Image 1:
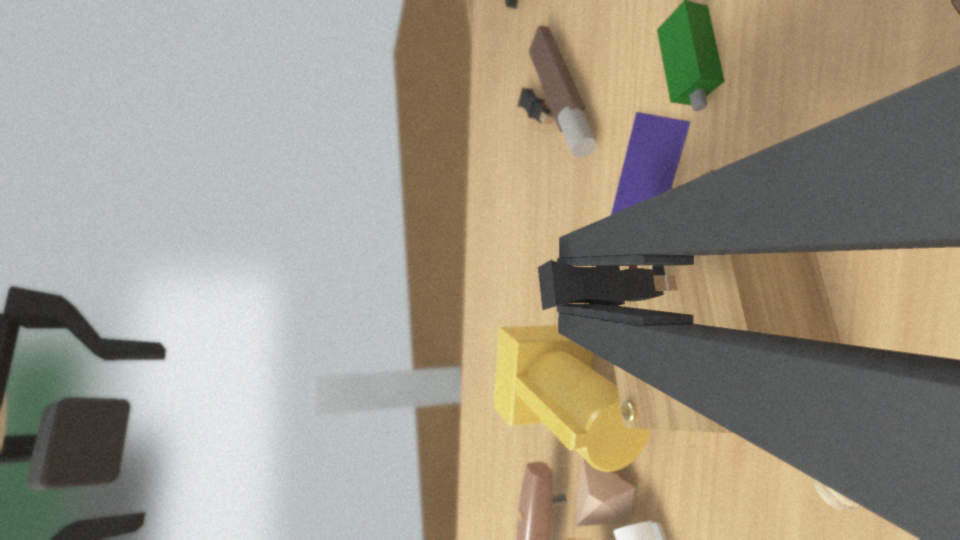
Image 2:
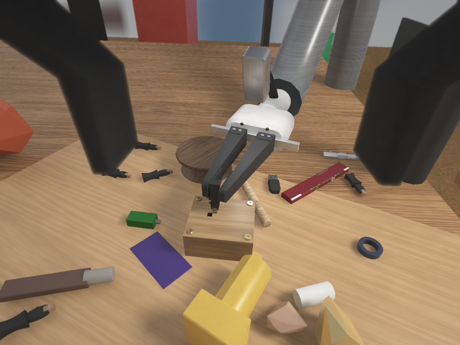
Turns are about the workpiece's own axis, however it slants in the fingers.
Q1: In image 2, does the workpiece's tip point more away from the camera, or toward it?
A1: Away
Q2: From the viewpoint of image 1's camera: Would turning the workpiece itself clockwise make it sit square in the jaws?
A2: Yes
